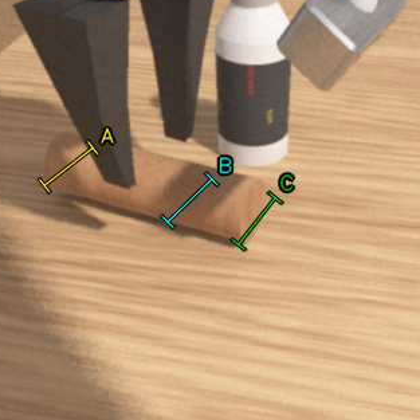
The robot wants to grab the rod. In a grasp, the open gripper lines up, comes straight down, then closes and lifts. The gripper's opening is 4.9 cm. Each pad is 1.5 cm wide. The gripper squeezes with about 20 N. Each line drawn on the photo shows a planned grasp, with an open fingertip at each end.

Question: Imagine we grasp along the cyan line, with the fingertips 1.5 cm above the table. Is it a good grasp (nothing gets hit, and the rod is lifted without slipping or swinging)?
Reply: Yes
